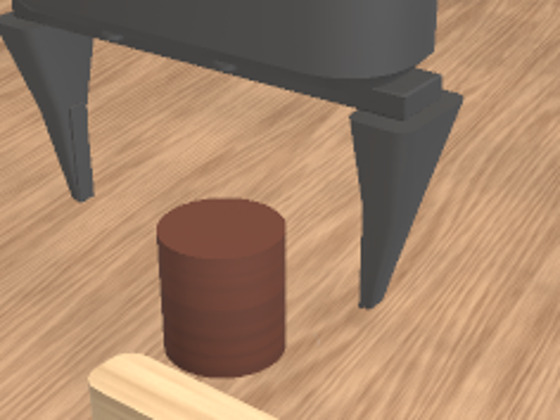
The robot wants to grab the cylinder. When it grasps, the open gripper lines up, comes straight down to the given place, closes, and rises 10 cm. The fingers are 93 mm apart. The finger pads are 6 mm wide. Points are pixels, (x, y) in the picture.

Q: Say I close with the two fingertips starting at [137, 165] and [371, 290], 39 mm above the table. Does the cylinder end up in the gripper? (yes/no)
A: no
